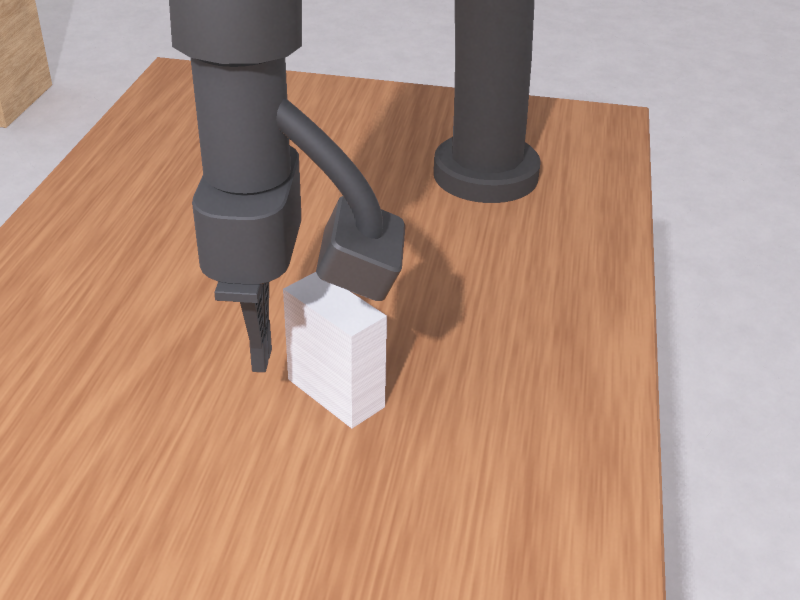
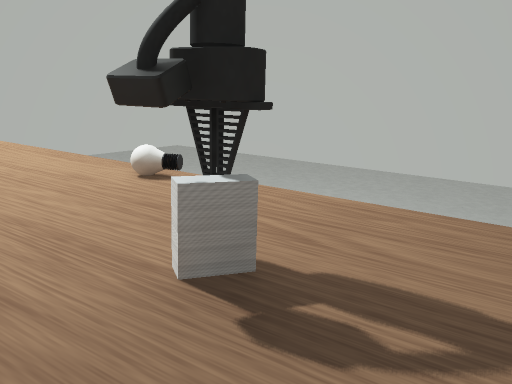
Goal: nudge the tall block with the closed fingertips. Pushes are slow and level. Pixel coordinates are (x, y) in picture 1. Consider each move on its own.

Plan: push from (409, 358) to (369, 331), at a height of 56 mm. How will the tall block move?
It slides, and turns counterclockwise by about 15° (seen from above).

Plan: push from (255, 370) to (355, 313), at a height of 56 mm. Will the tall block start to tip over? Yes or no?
Yes

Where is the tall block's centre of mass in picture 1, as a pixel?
(334, 349)

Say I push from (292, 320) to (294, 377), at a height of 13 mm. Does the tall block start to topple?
No.
